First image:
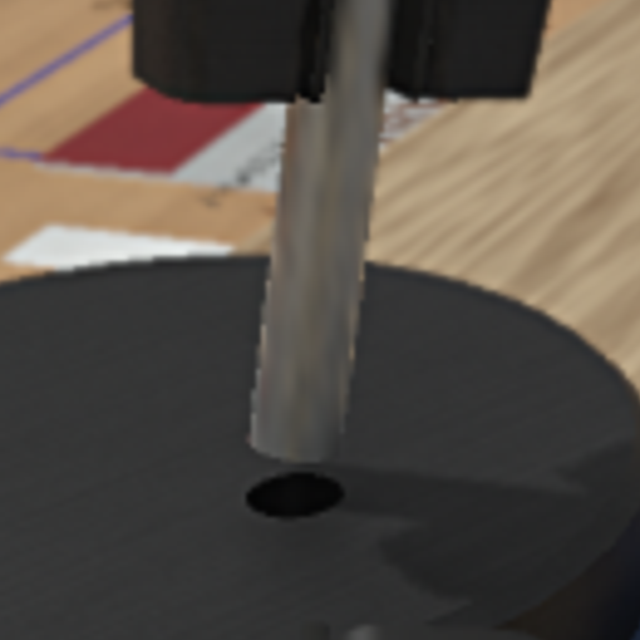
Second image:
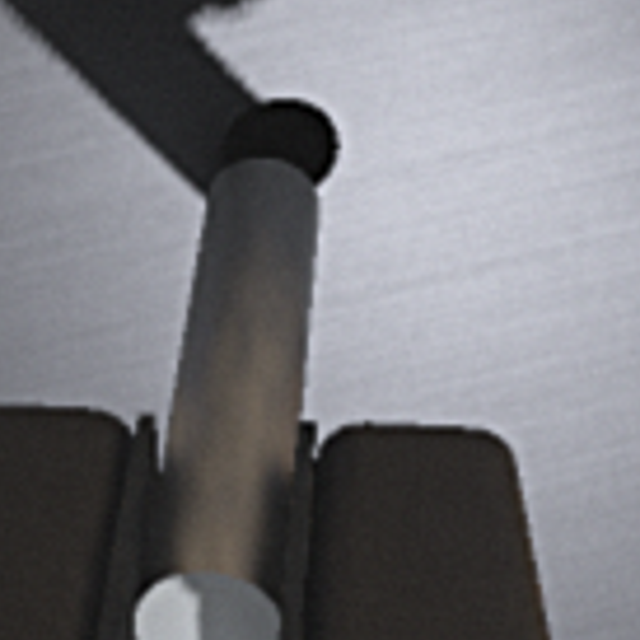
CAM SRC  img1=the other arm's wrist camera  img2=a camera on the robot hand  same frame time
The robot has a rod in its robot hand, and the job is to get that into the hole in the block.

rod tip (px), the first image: (295, 445)
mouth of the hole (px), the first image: (294, 495)
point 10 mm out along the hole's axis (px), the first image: (284, 358)
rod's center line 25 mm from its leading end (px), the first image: (339, 75)
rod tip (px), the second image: (263, 207)
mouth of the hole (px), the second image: (280, 150)
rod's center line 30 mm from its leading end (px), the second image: (216, 566)
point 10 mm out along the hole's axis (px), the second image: (309, 244)
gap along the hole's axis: 0.25 cm
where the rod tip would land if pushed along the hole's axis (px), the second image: (257, 184)
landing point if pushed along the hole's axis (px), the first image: (297, 478)
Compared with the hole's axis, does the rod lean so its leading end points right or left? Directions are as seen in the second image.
right
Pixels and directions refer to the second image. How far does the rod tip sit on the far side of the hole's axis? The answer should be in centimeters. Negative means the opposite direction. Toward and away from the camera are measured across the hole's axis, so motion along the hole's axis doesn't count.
0.17
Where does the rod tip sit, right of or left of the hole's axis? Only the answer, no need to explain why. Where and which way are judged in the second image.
left
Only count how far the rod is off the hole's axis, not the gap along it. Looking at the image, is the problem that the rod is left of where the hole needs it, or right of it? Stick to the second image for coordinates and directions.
It's left of it.
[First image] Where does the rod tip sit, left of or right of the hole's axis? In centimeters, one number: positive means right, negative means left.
0.03
